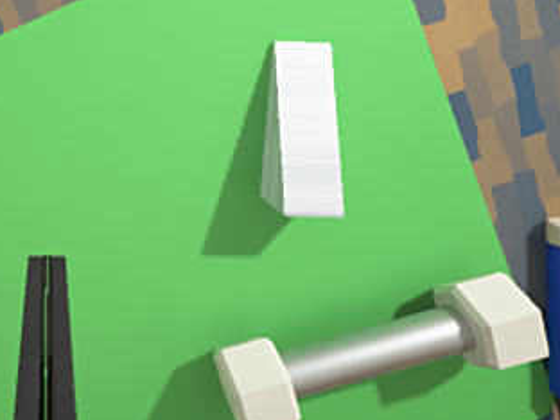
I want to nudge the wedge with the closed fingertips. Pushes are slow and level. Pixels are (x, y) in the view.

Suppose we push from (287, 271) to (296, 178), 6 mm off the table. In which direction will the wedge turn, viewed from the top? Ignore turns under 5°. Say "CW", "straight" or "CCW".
straight
